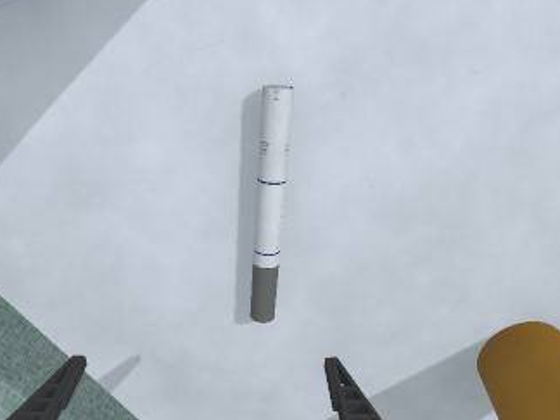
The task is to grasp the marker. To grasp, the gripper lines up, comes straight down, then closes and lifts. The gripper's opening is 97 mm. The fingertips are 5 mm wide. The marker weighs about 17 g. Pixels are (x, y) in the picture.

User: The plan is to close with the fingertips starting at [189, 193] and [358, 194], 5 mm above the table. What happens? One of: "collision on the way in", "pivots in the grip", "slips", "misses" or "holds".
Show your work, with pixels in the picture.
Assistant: Way in: clear.
The fingers overlap it by 11 mm from their tips.
Width at the pads: 15 mm
Once gripped, the pads press on it head-on.
Weight: about 17 g
Center of mass: [269, 217], 13 mm horizontally from the middle of where it's gripped
The pads can hold that.
Answer: holds
